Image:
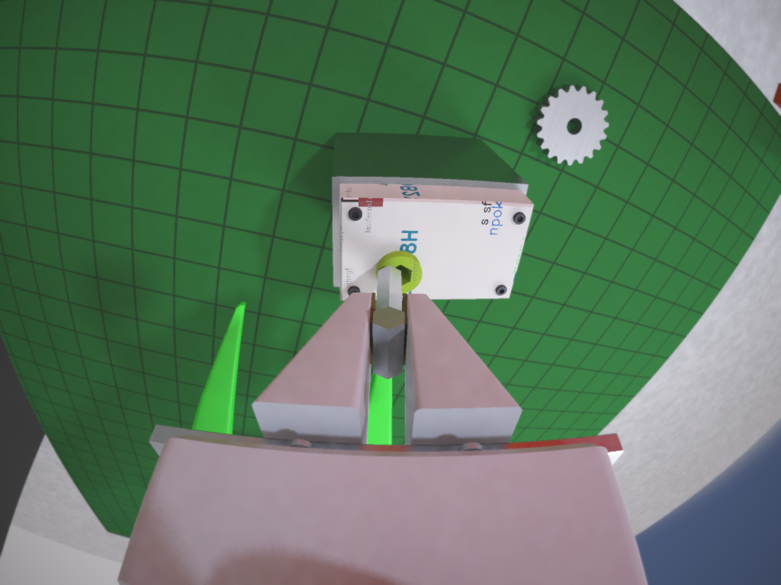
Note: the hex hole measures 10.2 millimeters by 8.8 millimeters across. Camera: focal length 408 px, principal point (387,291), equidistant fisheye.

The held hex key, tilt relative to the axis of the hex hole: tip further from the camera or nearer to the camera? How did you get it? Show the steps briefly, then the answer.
Tip at (389,275)
30 mm back along its center line: (388,330)
If it were straight, that would be at (399,330)
The difference has a component of 2.0 px nearer to the camera
At about 2.38 px/mm, that's 2.0 / 2.38 = 0.8 mm
Its back end leans asin(0.8 / 30) = 2° that way, so its tip points further from the camera
Answer: Further
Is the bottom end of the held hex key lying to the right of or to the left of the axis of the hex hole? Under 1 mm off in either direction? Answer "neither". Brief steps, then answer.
Tip at (389,275), hex hole at (399,276)
Gap along the axis ≈ 2.5 mm
Pushed straight in, it lands at (388,271)
Its miss has a component of 9.6 px to the left
Scale that way ≈ 2.68 px/mm
Offset = 9.6 / 2.68 = 3.6 mm
Answer: Left
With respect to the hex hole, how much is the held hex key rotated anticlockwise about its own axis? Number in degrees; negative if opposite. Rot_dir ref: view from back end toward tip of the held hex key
3
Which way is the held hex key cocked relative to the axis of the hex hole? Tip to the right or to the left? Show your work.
Tip at (389,275)
30 mm back along its center line: (388,330)
If it were straight, that would be at (399,330)
The difference has a component of 10.6 px to the left
At about 3.25 px/mm, that's 10.6 / 3.25 = 3.3 mm
Its back end leans asin(3.3 / 30) = 6° that way, so its tip points to the right
Answer: Right
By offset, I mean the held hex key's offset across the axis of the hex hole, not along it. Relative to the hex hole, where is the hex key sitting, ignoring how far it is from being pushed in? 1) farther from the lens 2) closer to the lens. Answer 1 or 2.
2
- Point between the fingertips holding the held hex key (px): (388,313)
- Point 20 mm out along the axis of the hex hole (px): (406,309)
